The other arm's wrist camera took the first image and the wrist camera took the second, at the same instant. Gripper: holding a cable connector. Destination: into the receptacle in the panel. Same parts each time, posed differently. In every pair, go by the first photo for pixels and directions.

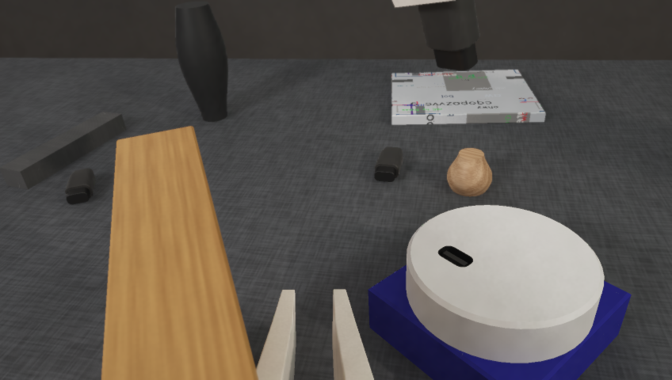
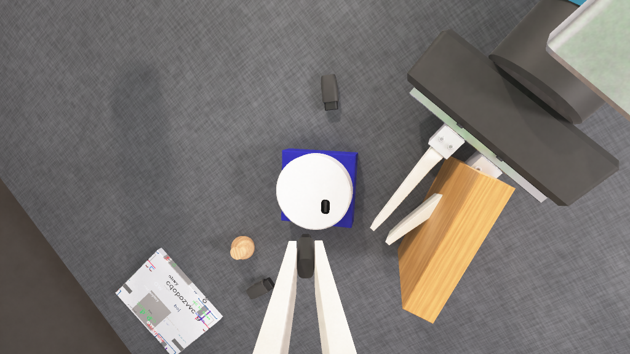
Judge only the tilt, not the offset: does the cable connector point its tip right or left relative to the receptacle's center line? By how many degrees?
13° right
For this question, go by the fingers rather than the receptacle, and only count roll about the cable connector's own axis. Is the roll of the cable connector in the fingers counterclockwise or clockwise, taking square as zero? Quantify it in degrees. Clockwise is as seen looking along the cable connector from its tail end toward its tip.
0°
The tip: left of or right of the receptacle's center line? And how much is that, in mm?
3.6 mm left
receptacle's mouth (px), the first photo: [455, 256]
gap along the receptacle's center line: 67.3 mm

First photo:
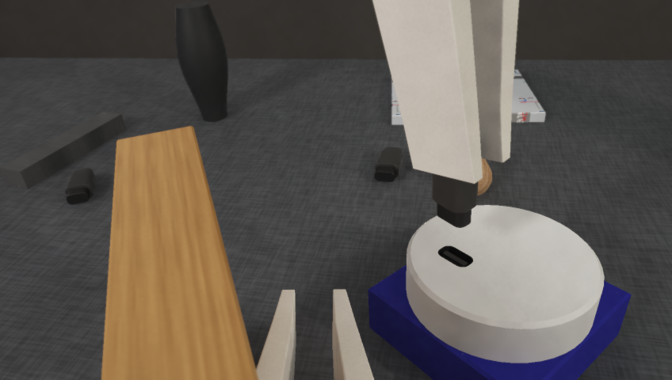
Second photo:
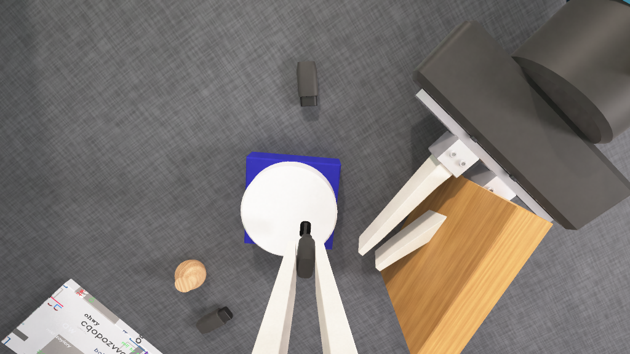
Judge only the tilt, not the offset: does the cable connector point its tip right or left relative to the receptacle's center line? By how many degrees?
2° right
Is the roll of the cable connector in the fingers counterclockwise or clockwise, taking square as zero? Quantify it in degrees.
9° clockwise
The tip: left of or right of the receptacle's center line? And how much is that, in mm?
1.5 mm left
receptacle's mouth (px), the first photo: [455, 256]
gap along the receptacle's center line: 16.0 mm

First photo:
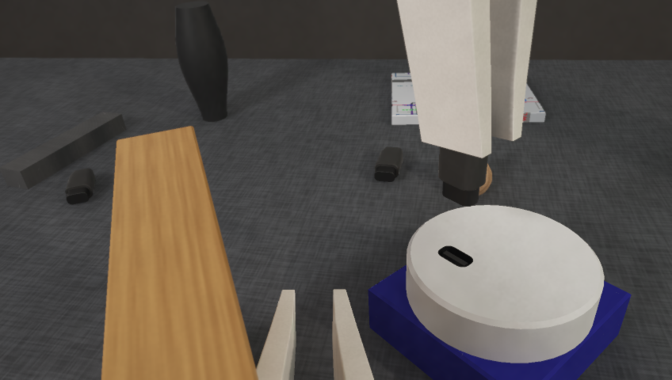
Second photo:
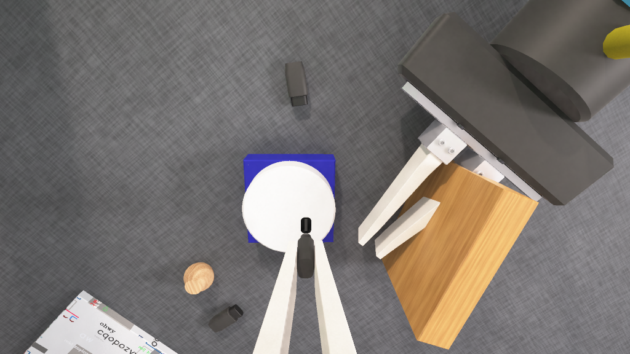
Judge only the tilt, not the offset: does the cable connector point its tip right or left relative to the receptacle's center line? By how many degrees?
0°
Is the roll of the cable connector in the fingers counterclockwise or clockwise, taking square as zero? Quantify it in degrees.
0°
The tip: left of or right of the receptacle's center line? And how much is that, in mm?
0.0 mm
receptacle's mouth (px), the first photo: [455, 256]
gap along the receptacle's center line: 24.1 mm

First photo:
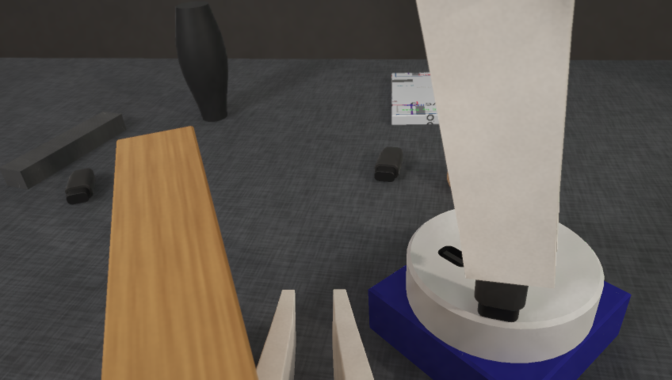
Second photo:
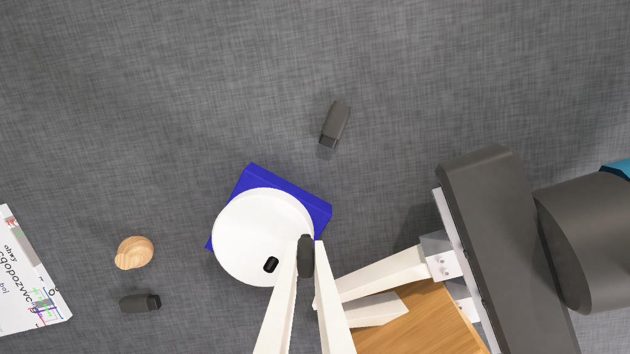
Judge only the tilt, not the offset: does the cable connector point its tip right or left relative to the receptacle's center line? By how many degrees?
1° right
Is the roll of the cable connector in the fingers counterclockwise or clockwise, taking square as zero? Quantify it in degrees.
2° counterclockwise
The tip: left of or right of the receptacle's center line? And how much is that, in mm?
14.9 mm right
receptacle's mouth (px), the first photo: [455, 256]
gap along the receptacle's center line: 0.4 mm

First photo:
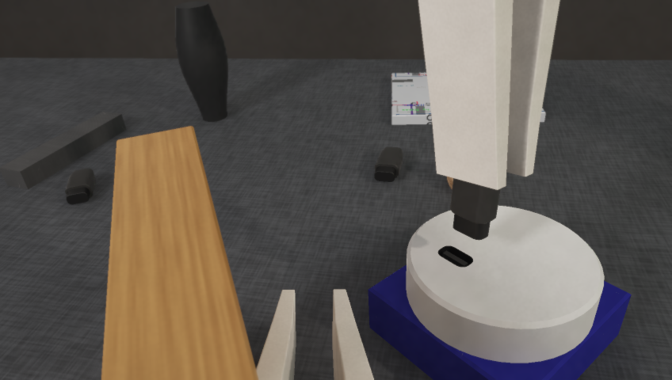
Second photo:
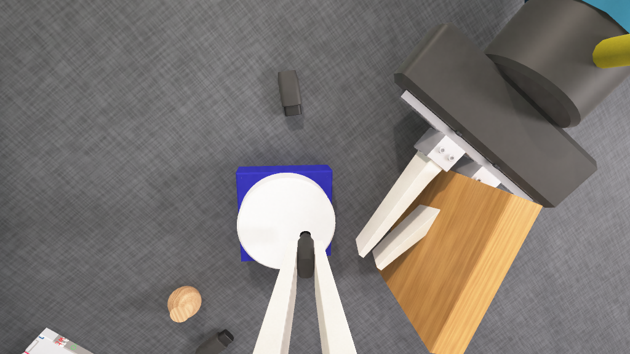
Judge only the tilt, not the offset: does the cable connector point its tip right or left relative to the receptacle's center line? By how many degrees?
2° left
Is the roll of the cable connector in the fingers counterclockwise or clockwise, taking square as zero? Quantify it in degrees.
0°
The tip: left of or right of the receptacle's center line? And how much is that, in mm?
4.1 mm right
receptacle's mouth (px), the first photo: [455, 256]
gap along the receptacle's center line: 12.5 mm

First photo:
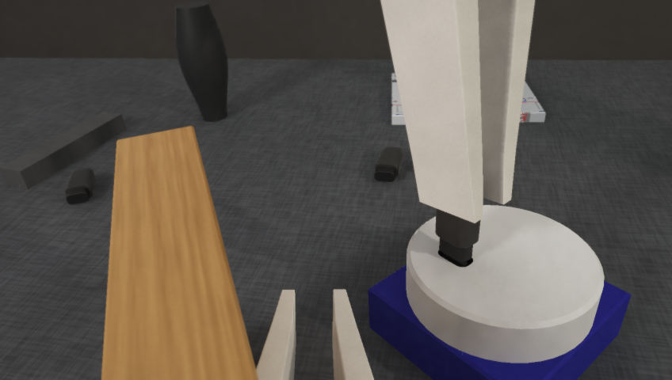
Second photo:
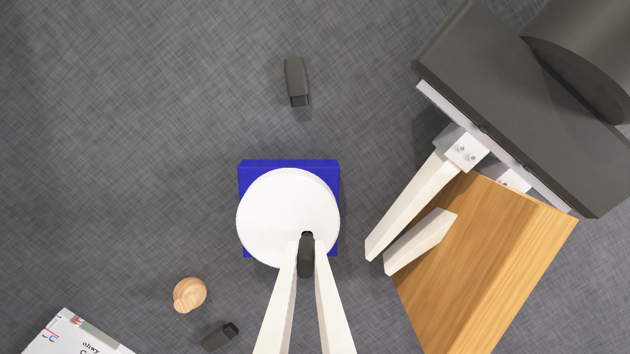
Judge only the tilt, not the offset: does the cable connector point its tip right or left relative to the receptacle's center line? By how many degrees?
0°
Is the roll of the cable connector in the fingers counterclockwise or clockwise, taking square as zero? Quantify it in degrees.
3° clockwise
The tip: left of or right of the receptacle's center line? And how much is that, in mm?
0.1 mm left
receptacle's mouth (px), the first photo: [455, 256]
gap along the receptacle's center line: 1.5 mm
